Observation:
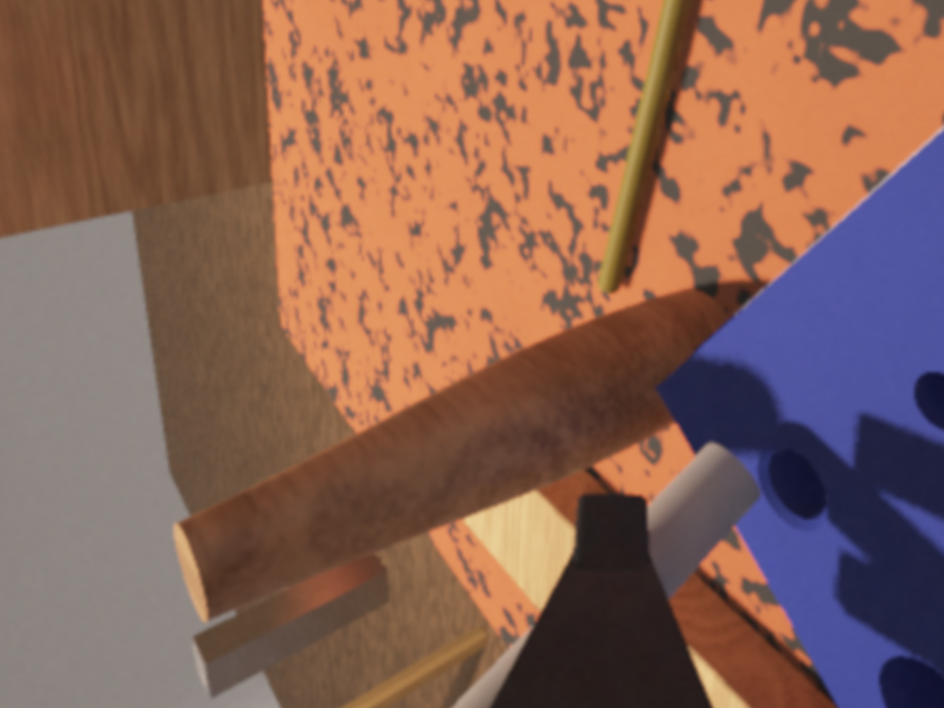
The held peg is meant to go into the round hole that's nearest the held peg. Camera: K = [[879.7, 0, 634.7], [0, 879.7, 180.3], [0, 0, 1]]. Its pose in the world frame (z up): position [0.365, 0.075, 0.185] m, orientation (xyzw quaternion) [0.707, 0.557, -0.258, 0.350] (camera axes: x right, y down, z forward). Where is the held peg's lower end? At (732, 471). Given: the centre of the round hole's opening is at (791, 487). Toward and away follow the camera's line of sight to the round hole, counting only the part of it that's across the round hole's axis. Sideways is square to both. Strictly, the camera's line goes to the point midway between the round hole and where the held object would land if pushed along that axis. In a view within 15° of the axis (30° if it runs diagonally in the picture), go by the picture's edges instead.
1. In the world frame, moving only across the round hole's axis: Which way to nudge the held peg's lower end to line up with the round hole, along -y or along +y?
+y
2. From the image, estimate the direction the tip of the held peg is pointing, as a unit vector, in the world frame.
[-0.34, 0.14, -0.93]
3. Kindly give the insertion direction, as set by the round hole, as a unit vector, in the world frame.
[0.00, 0.00, -1.00]
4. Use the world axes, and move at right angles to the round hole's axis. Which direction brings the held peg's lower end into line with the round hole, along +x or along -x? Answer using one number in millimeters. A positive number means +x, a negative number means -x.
7
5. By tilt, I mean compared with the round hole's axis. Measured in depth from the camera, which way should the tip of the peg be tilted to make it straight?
Away from the camera
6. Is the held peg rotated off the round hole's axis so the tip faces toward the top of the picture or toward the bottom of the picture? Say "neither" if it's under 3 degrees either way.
Up
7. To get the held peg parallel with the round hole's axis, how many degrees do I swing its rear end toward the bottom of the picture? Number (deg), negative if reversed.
-14.0
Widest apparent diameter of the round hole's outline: 79 px
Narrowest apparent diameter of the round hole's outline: 47 px
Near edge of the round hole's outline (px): (812, 475)
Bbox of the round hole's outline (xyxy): [763, 452, 820, 523]
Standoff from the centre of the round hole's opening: 10 mm
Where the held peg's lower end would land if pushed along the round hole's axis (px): (771, 448)
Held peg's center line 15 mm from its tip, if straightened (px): (665, 511)
